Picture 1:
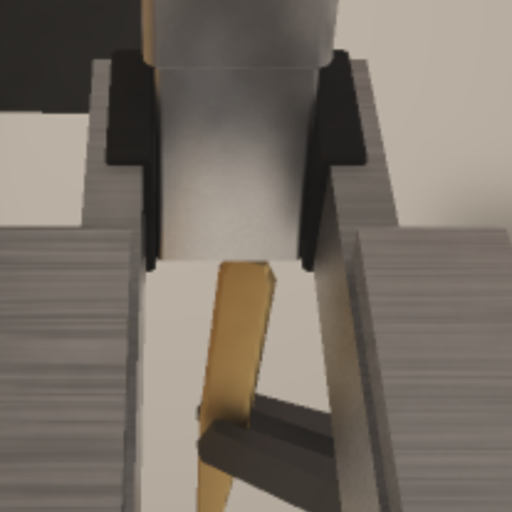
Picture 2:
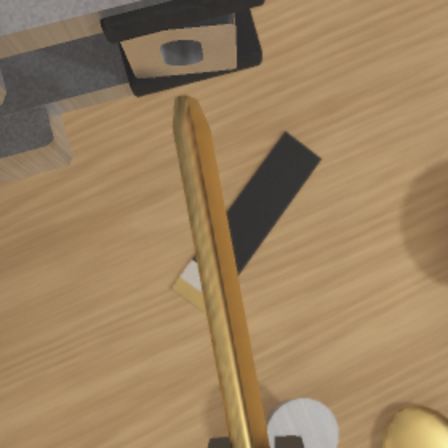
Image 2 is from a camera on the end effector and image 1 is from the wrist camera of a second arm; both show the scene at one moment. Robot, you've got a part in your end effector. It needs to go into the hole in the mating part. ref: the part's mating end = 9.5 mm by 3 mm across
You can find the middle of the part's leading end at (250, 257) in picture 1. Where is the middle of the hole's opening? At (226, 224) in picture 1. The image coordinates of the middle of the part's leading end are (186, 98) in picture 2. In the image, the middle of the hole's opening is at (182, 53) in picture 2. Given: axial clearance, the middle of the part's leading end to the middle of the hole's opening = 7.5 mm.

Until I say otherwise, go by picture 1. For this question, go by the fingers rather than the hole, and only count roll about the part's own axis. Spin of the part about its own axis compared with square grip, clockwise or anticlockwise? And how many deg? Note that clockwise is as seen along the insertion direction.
Anticlockwise, 16°

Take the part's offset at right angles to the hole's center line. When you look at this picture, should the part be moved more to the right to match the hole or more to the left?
left

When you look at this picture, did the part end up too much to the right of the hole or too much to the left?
right

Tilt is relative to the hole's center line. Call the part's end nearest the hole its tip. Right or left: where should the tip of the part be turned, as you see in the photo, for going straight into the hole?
left

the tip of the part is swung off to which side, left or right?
right

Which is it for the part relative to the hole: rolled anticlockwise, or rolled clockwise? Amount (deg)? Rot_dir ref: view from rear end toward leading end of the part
Anticlockwise, 16°

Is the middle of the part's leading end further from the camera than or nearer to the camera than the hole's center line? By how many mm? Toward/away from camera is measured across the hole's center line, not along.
0 mm

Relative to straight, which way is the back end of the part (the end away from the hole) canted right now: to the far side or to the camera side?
Far side

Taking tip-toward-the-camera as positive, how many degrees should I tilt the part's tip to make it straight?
-4 degrees

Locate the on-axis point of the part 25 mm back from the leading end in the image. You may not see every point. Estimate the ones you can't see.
(235, 349)

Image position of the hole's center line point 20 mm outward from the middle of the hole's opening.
(223, 311)

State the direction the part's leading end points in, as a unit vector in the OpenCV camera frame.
[0.05, -0.79, -0.61]

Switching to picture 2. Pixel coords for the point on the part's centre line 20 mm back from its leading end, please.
(213, 247)

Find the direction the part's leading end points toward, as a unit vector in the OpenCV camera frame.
[-0.19, -0.98, 0.09]

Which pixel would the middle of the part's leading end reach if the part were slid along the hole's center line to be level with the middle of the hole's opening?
(180, 44)

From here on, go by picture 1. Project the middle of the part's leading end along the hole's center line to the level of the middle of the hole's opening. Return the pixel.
(252, 224)
